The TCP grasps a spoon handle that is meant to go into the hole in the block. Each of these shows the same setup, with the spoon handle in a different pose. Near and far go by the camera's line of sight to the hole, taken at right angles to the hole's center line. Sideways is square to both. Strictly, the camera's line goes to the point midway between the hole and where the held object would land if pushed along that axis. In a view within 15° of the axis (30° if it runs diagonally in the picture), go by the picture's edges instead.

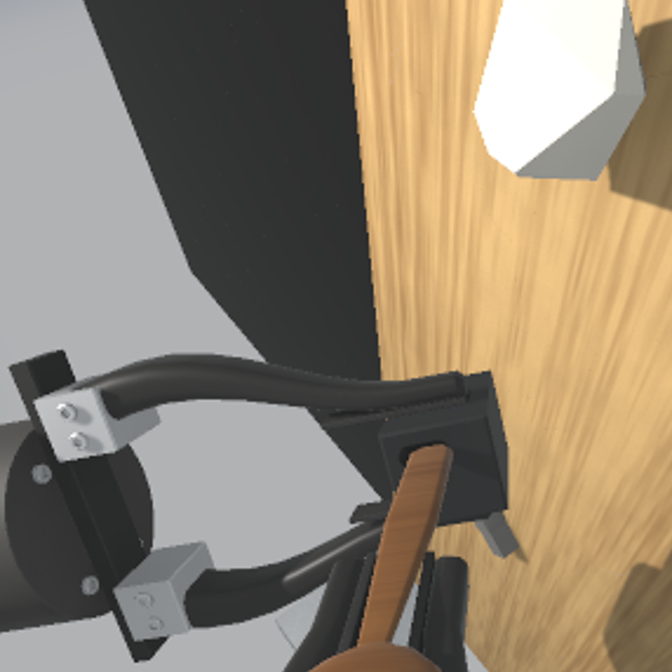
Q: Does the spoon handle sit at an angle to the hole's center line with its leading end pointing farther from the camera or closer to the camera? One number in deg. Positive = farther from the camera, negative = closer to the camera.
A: -1
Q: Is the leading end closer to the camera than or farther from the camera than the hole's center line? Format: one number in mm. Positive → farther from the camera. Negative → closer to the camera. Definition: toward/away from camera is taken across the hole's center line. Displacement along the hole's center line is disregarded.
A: -2.2
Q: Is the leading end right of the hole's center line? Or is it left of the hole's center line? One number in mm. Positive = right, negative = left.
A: 1.8
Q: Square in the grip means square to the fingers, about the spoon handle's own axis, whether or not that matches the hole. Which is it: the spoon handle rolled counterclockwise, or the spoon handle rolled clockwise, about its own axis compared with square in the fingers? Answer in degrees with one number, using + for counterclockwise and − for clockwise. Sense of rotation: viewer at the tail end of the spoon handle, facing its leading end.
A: 8
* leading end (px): (433, 449)
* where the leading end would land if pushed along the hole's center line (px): (433, 448)
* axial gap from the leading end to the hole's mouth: 0.8 mm

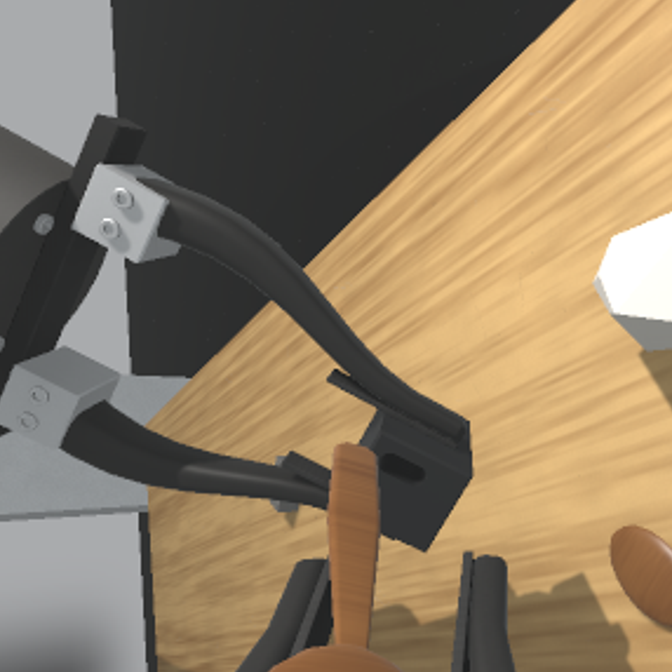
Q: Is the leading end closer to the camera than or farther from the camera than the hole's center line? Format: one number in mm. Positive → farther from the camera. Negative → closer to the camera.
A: -6.9
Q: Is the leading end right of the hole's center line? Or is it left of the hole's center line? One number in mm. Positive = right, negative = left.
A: -12.5
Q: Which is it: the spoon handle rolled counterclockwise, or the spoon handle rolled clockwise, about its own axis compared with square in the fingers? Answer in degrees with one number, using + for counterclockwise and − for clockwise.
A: -23
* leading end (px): (355, 448)
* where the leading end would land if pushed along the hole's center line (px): (360, 434)
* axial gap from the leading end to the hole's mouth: 9.1 mm

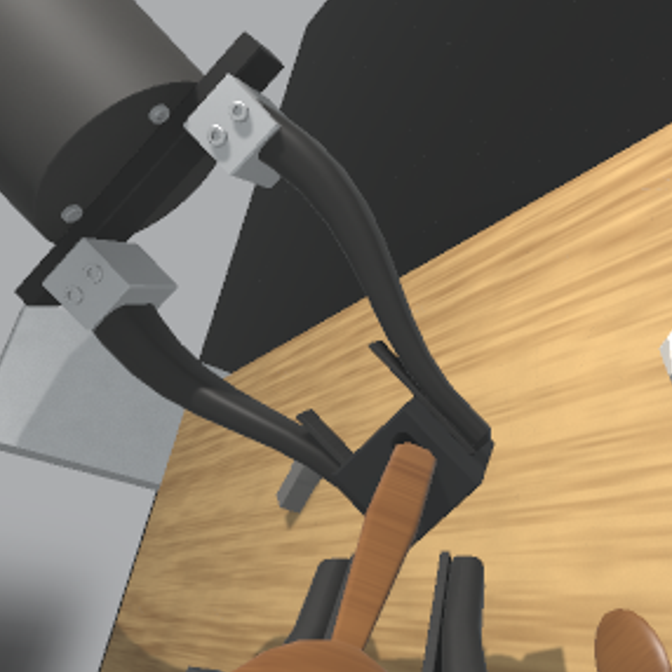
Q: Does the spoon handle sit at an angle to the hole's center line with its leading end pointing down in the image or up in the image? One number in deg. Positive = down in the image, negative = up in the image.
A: -7
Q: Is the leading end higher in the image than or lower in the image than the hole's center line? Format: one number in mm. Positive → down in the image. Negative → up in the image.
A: -1.4
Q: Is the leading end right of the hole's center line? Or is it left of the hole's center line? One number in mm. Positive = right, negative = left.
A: 1.5
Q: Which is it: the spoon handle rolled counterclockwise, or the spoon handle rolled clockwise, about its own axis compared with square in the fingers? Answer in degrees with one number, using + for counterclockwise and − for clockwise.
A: -25
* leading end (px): (417, 449)
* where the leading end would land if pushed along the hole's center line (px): (418, 448)
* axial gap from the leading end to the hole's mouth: 1.2 mm

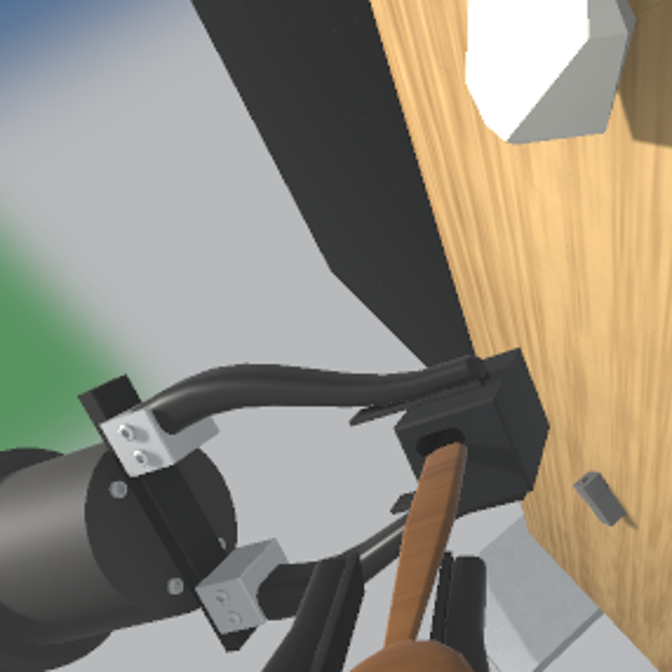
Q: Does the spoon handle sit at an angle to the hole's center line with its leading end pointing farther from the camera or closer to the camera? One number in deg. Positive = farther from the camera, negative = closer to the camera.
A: 6
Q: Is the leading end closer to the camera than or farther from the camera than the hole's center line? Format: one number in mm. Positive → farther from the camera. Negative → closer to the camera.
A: 0.1
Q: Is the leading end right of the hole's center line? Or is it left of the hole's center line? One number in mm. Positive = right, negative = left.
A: 2.5
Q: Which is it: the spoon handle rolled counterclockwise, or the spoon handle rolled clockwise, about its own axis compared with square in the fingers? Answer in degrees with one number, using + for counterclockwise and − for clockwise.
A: 20
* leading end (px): (448, 449)
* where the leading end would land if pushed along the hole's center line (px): (448, 448)
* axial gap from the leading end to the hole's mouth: 0.6 mm
